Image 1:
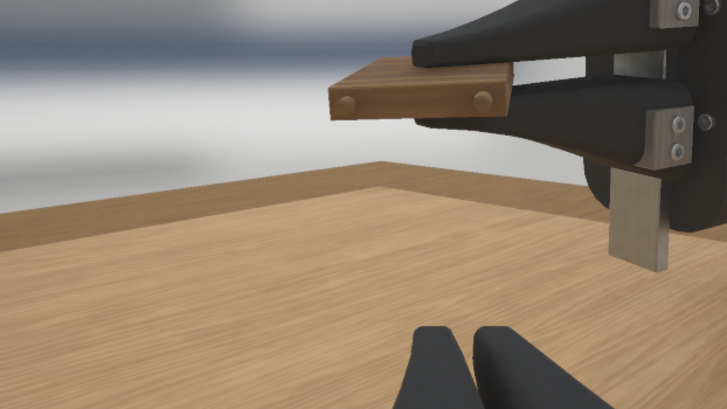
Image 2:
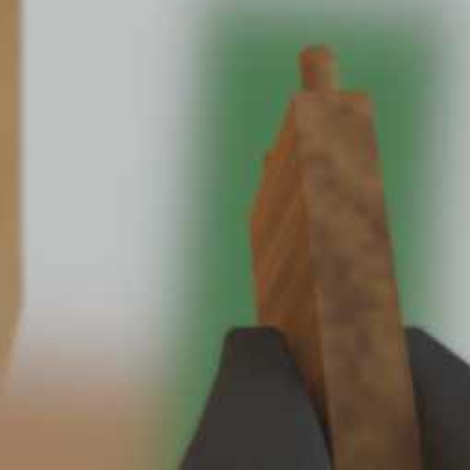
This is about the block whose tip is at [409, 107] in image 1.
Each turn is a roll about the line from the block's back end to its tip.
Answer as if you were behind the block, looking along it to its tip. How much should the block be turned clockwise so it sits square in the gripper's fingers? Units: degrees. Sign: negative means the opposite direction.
-2
